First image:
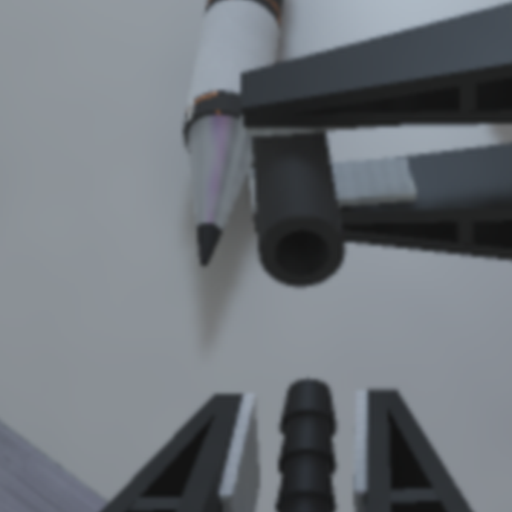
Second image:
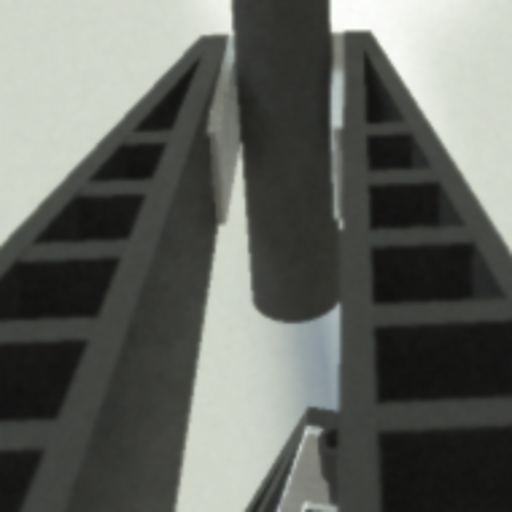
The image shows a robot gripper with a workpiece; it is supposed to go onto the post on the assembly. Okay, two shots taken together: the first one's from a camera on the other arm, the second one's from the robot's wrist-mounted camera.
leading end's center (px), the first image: (302, 253)
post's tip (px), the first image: (309, 392)
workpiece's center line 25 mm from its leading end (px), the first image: (290, 149)
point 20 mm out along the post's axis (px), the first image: (313, 260)
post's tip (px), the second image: (336, 438)
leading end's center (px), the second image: (297, 296)
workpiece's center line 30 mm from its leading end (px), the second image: (284, 53)
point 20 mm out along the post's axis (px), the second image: (299, 313)
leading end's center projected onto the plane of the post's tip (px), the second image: (336, 429)
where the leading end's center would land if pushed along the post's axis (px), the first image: (296, 392)

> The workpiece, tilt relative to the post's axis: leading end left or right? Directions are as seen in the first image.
right

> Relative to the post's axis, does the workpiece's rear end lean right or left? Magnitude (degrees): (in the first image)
left, 5 deg

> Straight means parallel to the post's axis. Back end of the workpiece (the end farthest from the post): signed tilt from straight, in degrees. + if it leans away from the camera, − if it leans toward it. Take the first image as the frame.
10°

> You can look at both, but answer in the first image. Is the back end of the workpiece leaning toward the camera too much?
No
